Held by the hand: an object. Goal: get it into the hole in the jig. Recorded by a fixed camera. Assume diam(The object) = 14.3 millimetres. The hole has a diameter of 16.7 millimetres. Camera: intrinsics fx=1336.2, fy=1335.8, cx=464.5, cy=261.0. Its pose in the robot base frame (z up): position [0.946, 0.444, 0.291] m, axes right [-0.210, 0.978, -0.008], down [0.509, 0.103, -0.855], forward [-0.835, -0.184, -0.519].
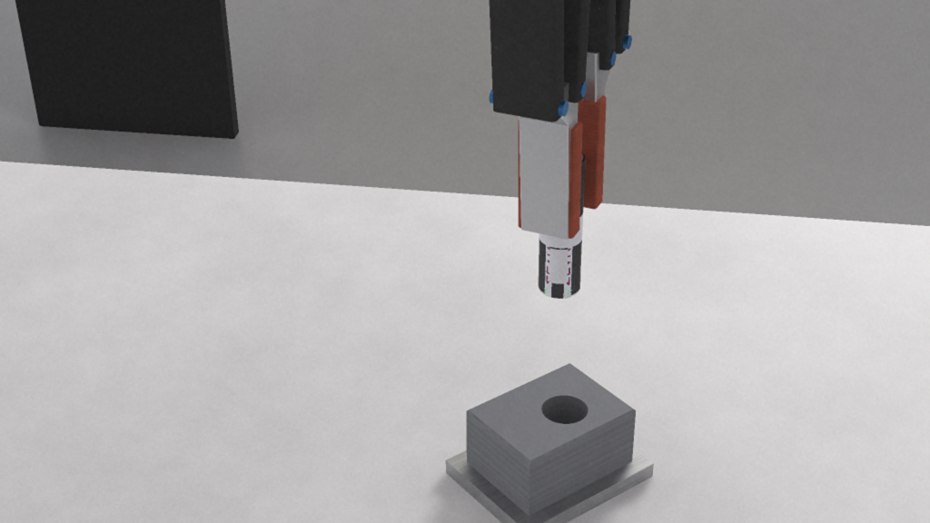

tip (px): (559, 287)
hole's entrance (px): (564, 409)
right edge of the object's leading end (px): (580, 288)
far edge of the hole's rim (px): (565, 395)
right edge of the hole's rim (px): (588, 410)
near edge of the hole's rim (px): (564, 423)
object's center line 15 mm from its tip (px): (560, 250)
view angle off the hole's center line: 52 degrees
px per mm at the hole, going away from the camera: 1.7
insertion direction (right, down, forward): [0.01, 0.85, 0.52]
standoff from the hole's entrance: 50.9 mm
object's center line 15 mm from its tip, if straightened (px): (560, 250)
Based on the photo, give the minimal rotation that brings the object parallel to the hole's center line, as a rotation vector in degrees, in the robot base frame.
[0, 0, 0]
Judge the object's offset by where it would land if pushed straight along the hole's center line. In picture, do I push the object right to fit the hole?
Yes
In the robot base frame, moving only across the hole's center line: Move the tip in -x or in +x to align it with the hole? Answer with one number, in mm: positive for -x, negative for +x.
-0.5
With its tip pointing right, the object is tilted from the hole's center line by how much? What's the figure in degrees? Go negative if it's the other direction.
0
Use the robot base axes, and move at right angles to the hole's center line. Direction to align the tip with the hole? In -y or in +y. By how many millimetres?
+y, 3.6 mm
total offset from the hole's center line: 3.6 mm
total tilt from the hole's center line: 0 degrees
